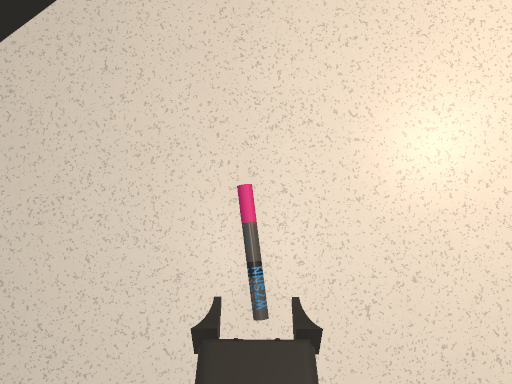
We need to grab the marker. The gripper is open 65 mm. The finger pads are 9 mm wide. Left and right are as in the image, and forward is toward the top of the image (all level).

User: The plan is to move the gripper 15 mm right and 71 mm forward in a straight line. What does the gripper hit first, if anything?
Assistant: Nothing
